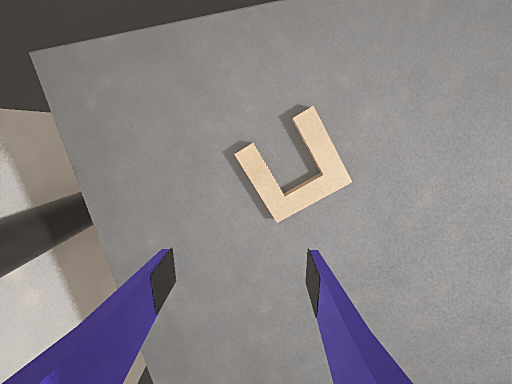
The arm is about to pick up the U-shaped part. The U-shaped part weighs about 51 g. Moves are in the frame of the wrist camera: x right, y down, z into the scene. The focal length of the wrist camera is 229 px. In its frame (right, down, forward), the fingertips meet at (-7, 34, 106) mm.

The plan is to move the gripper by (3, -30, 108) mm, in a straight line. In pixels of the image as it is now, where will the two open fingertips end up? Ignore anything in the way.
(218, 196) and (283, 196)

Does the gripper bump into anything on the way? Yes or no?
No
